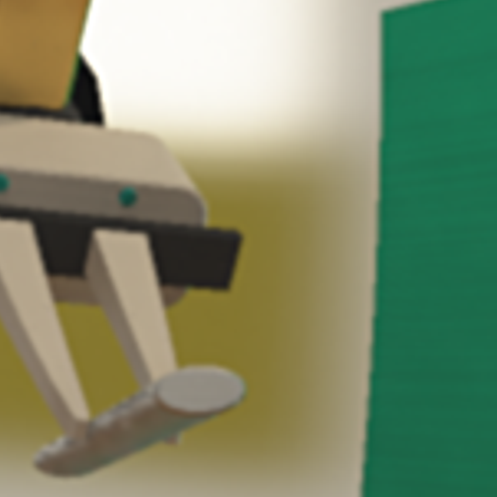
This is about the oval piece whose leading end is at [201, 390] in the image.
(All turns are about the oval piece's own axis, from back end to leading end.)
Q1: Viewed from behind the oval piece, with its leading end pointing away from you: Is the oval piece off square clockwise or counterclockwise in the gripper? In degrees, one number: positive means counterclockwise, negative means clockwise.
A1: -6.9
